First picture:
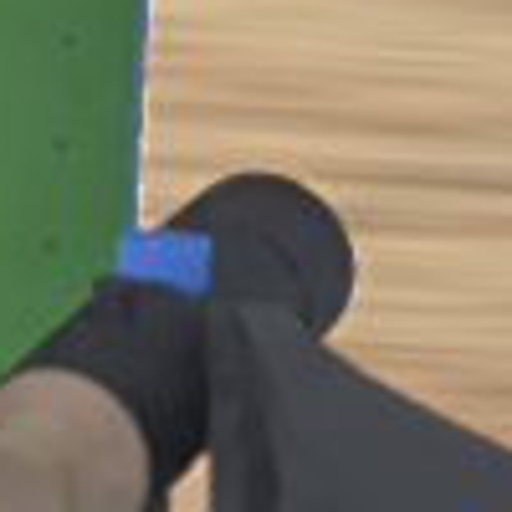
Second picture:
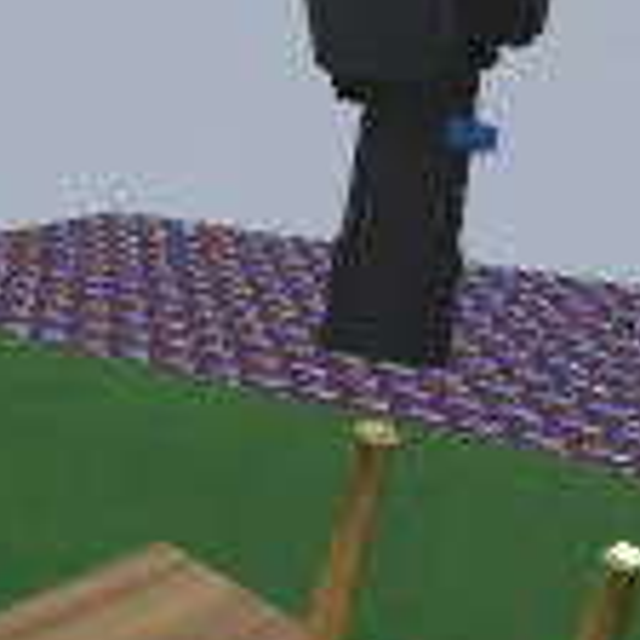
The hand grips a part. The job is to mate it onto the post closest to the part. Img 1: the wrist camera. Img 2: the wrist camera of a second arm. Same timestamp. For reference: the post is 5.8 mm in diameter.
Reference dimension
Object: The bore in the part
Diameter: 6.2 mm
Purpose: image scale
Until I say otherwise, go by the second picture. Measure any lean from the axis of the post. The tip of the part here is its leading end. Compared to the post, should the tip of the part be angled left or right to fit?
Left.
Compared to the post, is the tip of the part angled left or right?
Right.
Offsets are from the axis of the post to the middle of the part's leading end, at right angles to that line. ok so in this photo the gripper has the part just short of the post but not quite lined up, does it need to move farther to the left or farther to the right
farther to the right
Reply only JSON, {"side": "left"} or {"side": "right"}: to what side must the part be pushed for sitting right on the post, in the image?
{"side": "right"}
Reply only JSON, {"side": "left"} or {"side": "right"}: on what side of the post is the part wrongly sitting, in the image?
{"side": "left"}
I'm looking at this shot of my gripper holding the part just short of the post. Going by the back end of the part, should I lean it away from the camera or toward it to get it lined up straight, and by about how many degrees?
Toward the camera, 19°
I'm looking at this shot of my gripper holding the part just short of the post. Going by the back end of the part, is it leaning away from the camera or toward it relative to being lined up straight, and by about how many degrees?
Away from the camera, 19°
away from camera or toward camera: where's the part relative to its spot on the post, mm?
away from camera, 3.2 mm
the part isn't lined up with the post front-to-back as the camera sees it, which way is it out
back, away from the camera
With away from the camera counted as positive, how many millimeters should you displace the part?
-3.2 mm
